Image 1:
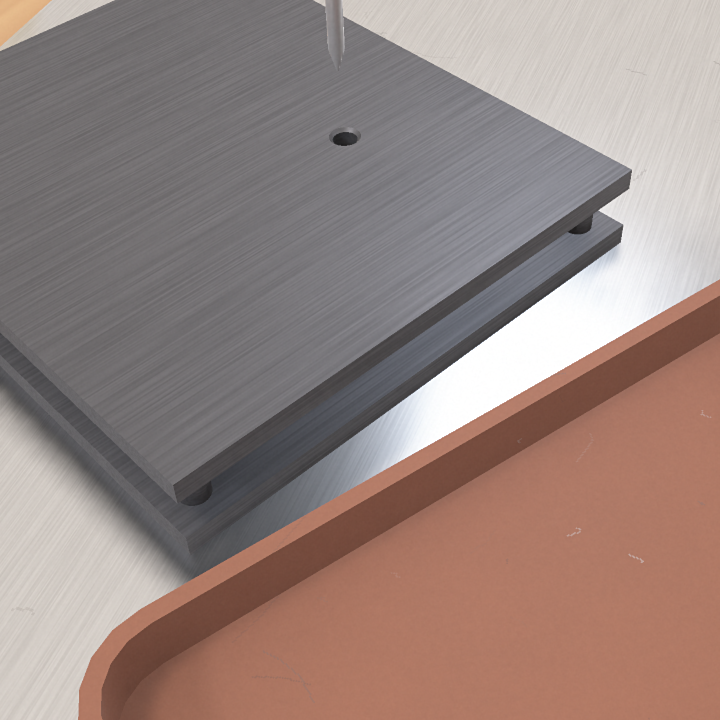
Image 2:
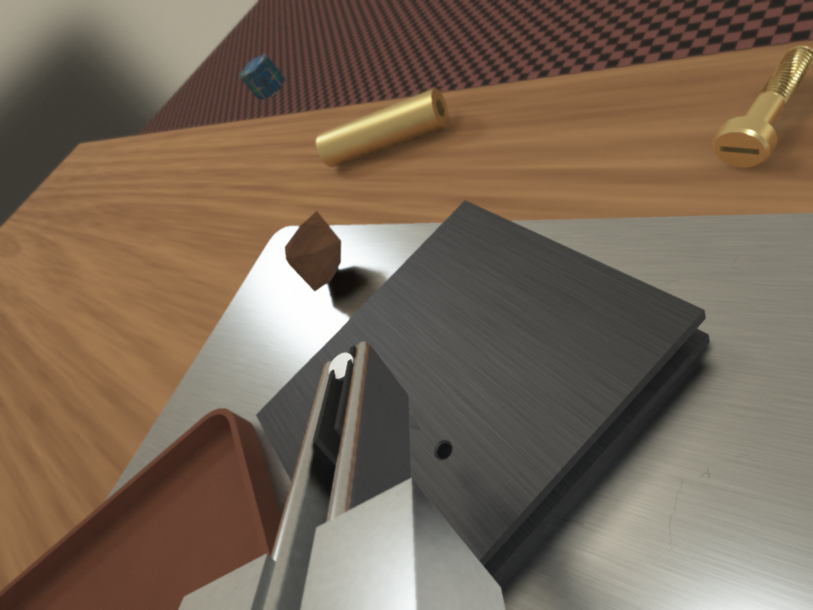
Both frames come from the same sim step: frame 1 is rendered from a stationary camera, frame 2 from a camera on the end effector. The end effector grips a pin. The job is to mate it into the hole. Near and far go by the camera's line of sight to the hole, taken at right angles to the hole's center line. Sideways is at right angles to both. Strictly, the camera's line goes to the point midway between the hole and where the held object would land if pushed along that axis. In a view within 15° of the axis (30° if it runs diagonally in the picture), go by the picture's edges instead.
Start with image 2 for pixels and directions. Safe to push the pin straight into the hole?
Yes. It's lined up and straight, so guide it straight in.
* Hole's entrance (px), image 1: [344, 136]
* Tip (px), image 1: [337, 70]
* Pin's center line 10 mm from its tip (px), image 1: [334, 13]
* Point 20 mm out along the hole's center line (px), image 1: [338, 29]
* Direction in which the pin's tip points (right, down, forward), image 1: [0.04, 0.70, 0.72]
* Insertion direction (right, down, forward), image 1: [0.04, 0.70, 0.72]
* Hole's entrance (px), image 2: [443, 449]
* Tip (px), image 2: [419, 429]
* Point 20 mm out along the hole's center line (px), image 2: [405, 419]
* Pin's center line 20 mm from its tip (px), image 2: [376, 394]
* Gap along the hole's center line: 0.0128 m
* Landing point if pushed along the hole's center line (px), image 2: [442, 448]
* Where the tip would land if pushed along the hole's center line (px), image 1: [341, 136]
